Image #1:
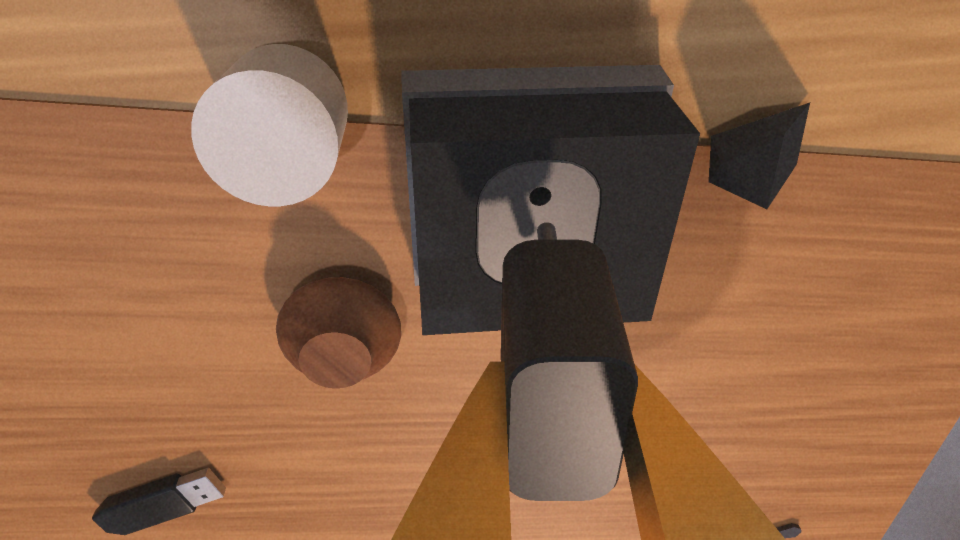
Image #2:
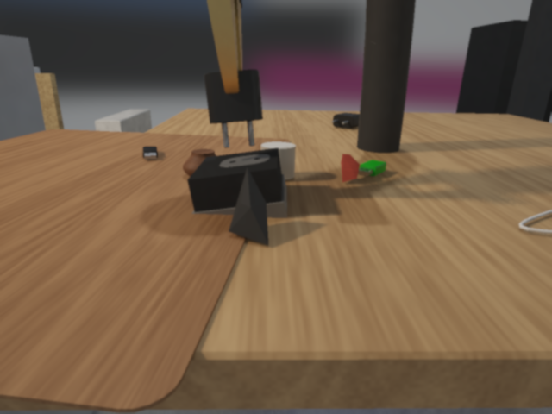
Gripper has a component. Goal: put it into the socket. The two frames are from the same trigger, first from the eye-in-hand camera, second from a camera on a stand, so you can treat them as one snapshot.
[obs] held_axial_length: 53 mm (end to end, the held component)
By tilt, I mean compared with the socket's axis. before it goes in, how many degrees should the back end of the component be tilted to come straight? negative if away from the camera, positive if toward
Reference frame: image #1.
-5°
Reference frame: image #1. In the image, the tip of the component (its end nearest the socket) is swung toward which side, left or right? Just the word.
right
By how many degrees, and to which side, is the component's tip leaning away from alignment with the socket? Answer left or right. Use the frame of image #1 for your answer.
5 degrees, right
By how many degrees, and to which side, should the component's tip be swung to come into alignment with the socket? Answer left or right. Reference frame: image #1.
5 degrees, left
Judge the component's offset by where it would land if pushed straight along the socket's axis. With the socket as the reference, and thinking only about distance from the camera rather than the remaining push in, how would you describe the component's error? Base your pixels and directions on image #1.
Further from the camera than the target
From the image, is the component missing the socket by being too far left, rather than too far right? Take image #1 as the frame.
Yes
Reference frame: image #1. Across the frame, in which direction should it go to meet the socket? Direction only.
right
